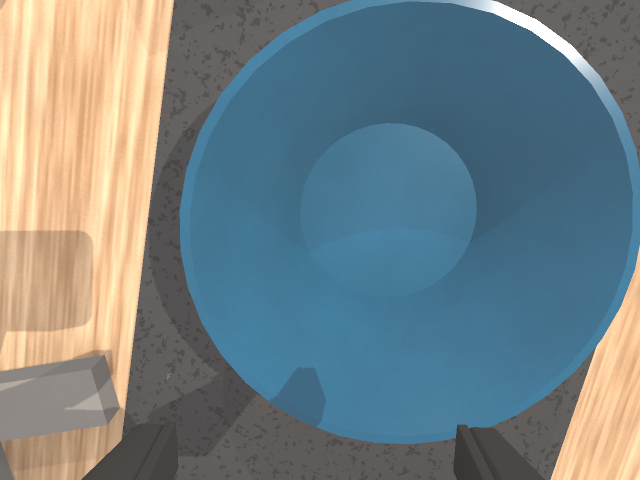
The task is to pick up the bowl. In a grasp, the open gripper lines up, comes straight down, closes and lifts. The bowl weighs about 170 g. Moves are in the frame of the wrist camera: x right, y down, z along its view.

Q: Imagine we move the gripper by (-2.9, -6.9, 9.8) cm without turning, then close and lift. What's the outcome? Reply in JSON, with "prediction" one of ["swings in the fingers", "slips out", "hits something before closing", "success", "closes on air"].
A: {"prediction": "swings in the fingers"}

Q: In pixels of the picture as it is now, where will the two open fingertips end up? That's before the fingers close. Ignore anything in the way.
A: (177, 190) and (325, 191)

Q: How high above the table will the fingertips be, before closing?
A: 1.4 cm

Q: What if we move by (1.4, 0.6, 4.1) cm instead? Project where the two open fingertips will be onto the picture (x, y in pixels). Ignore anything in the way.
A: (259, 409) and (462, 411)

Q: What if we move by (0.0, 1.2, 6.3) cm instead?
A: (229, 402) and (405, 404)

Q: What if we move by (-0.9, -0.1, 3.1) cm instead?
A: (179, 397) and (395, 399)

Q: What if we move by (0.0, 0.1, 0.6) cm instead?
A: (184, 436) and (447, 439)
